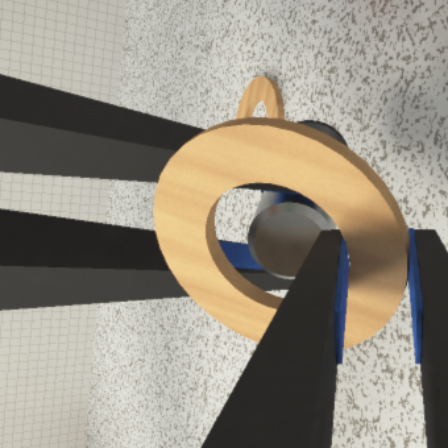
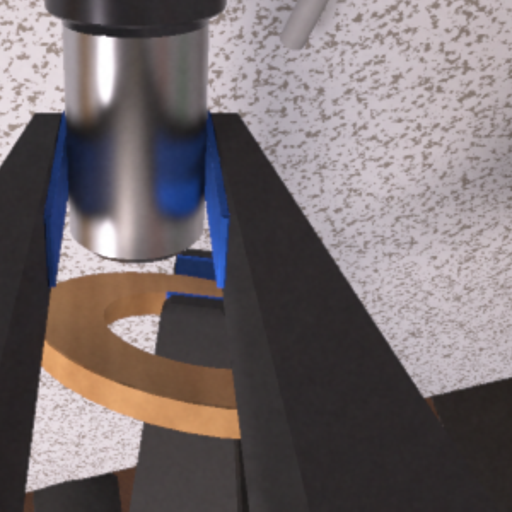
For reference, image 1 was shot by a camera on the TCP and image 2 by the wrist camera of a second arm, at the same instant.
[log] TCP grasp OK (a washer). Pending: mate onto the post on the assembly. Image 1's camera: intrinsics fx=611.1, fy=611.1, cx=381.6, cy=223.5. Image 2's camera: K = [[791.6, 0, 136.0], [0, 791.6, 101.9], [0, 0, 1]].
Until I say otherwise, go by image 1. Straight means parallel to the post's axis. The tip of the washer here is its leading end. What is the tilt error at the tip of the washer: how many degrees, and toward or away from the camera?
10.2° toward the camera
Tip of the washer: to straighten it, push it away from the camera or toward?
Away
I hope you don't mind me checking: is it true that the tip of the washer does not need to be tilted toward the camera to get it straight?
Yes
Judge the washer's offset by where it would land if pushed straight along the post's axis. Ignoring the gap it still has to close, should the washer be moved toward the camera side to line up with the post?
No
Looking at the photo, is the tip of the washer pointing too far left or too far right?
It's pointing too far right.
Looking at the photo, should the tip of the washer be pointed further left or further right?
It should be pointed further left.
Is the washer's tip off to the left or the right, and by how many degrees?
The right, 13.1°
